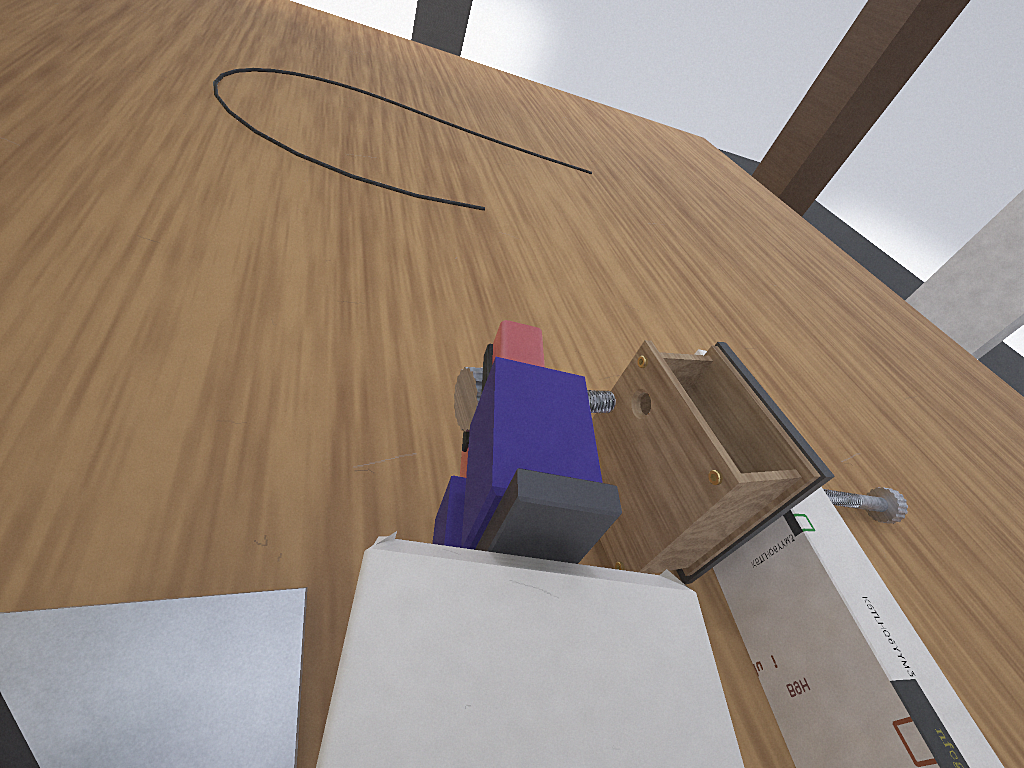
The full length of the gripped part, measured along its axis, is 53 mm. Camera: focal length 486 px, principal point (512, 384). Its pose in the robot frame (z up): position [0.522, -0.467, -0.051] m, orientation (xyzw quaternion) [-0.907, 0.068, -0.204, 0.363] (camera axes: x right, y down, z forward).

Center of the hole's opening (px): (641, 404)
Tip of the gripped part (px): (608, 402)
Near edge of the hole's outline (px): (648, 404)
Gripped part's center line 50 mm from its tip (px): (474, 399)
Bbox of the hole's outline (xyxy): [633, 392, 648, 415]
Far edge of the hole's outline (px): (633, 403)
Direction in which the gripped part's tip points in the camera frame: [0.89, 0.03, 0.45]
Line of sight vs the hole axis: 50.4°
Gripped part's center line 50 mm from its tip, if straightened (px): (472, 400)
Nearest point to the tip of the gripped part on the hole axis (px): (607, 403)
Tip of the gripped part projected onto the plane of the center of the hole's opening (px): (642, 402)
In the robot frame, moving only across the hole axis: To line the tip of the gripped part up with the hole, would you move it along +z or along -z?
-z
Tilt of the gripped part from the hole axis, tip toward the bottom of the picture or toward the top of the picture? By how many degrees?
Down, 0.4°
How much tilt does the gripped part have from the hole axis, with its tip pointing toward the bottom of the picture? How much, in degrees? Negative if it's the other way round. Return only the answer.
0.4
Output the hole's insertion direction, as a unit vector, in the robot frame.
[1.00, 0.00, 0.00]
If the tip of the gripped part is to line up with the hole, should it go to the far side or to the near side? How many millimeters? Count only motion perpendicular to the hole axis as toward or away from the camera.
Far side, 0.9 mm
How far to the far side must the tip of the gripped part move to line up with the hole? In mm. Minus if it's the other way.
0.9
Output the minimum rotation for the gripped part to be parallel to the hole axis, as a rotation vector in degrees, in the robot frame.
[0, -2, -1]
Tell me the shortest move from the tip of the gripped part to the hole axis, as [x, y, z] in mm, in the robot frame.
[0.0, 0.2, -1.0]
